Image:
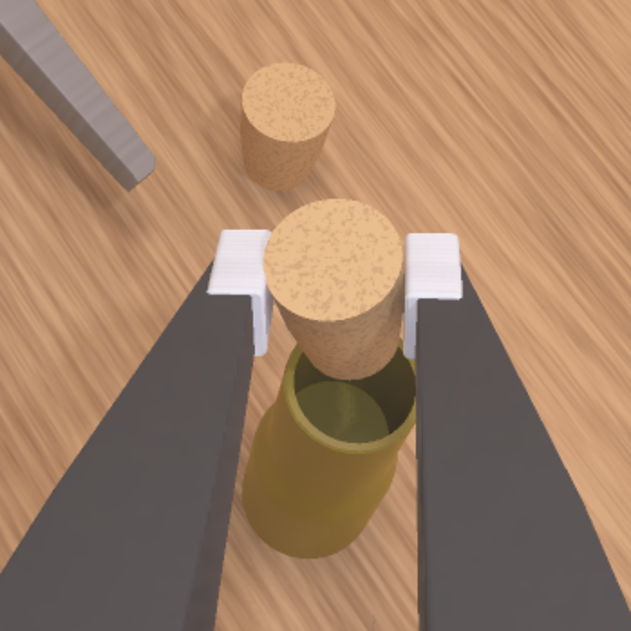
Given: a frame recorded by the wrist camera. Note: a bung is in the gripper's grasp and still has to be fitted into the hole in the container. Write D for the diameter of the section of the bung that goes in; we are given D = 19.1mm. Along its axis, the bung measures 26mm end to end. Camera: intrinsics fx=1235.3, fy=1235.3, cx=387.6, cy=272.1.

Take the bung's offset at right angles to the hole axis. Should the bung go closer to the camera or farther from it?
Closer
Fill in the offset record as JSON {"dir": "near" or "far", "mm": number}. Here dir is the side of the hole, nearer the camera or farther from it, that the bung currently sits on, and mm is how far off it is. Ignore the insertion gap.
{"dir": "far", "mm": 6.6}
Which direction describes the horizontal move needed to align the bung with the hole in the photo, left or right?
Right
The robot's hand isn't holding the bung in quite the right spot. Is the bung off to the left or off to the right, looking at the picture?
It's off to the left.
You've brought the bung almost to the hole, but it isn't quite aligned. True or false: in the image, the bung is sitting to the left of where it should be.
True
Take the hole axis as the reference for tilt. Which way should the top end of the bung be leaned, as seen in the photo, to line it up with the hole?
Right
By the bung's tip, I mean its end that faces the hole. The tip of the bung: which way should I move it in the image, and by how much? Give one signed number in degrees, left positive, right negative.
15°
